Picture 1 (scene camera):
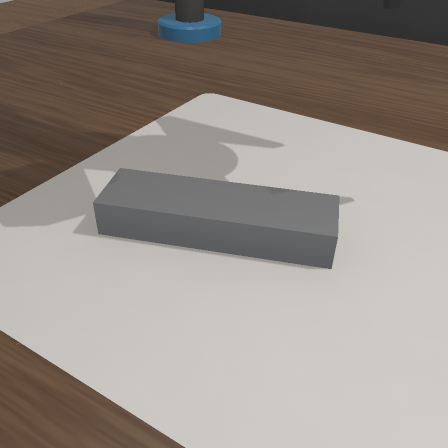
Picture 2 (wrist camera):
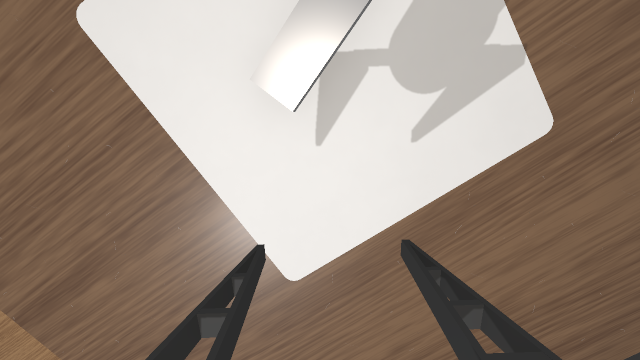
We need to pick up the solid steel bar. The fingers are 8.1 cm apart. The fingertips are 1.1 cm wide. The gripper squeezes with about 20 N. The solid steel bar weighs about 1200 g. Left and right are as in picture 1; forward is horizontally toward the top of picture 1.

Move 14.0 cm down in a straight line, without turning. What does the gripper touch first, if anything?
The table
